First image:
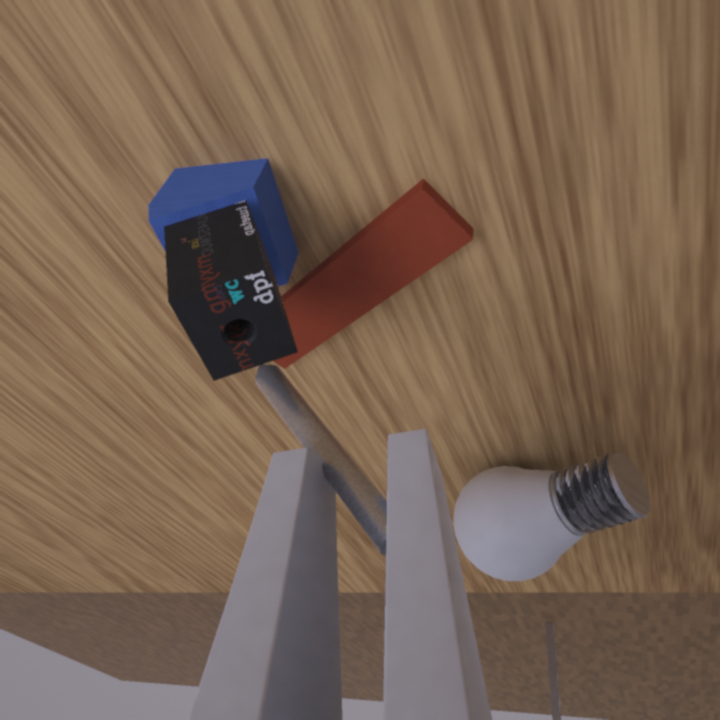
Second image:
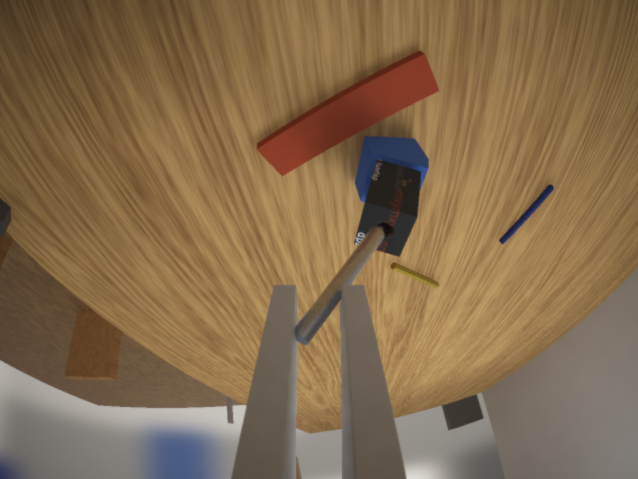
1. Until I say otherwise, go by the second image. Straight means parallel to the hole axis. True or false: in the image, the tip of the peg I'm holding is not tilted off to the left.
True
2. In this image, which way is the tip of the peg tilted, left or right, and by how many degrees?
Right, 17 degrees
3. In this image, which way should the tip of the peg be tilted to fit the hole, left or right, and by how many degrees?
Left, 17 degrees
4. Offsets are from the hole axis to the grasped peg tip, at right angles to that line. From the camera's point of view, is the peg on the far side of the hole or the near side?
The near side
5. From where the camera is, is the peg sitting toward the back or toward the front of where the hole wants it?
front
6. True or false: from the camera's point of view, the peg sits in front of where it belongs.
True
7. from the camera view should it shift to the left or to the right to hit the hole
to the right
